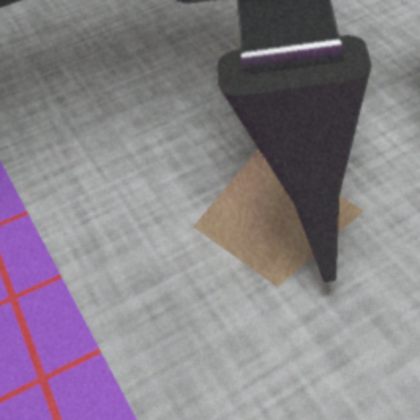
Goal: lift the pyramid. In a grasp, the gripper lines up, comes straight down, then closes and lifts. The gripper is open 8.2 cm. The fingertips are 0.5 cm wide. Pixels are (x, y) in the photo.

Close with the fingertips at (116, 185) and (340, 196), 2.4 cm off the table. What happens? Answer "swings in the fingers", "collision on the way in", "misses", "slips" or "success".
slips
